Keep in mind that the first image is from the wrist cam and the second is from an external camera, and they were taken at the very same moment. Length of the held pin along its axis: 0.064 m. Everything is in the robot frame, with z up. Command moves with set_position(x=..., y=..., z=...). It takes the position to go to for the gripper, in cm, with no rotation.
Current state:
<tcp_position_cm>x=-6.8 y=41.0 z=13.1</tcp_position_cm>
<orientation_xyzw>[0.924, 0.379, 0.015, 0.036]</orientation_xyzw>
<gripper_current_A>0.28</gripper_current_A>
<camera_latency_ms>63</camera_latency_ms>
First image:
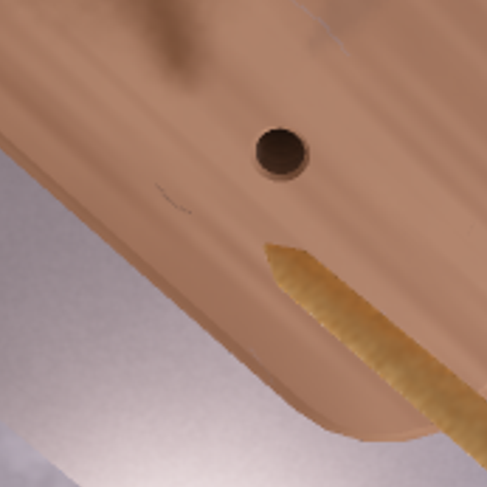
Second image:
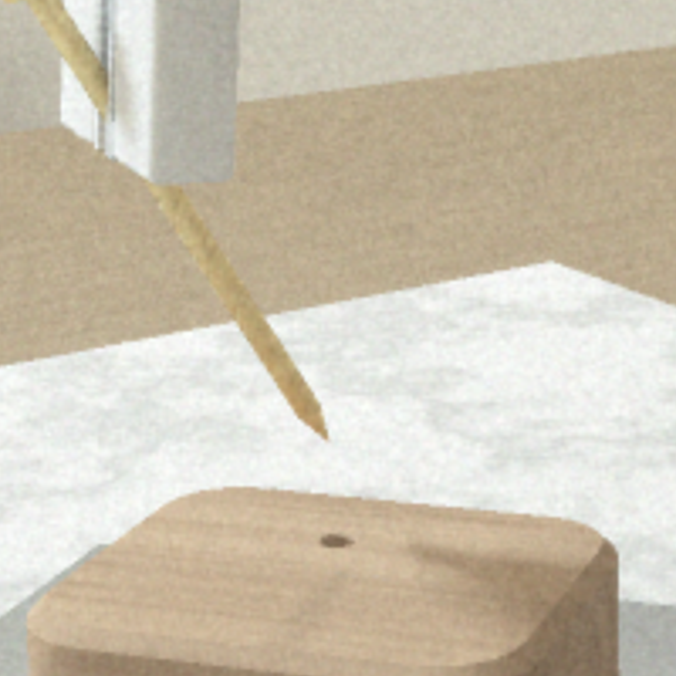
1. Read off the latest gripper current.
0.28 A

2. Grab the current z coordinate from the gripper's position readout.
13.1 cm

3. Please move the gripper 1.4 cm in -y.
set_position(x=-6.8, y=39.6, z=13.1)
